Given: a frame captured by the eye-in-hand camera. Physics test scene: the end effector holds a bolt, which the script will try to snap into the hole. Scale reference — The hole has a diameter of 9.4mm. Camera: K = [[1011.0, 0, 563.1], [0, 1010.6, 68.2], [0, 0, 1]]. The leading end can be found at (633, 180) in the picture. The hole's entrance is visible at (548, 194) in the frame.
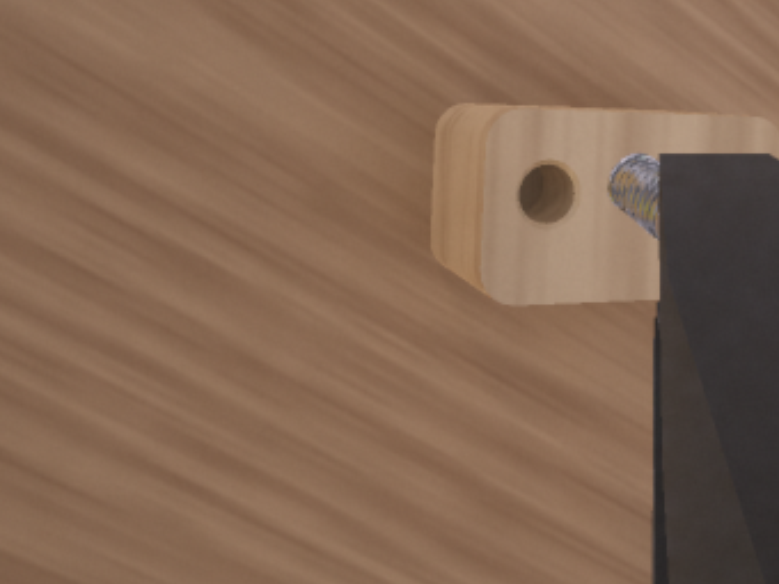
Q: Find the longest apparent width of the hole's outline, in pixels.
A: 60 px

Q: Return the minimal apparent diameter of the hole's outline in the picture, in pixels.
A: 55 px

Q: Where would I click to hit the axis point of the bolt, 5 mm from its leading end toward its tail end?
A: (652, 194)

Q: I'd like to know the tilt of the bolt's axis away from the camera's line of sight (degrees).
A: 37 degrees

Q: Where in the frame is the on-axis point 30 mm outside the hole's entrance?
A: (632, 220)

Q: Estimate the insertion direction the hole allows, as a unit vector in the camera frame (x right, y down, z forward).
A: [-0.37, 0.00, 0.93]

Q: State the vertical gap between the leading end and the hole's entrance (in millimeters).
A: 31.1 mm

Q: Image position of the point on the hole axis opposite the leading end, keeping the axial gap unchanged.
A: (636, 221)

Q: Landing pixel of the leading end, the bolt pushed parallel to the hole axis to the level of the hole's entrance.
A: (546, 160)

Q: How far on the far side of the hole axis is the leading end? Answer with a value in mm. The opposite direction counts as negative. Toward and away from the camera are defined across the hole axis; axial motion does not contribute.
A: -1.9

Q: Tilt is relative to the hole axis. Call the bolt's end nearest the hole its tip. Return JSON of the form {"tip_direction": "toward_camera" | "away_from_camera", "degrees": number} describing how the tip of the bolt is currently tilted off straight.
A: {"tip_direction": "toward_camera", "degrees": 8}

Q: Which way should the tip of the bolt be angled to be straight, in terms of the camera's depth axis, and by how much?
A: Away from the camera, 8°

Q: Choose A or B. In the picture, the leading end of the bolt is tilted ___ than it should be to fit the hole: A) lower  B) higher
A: B

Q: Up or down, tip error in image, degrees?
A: Up 14°

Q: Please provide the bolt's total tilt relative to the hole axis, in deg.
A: 16 degrees
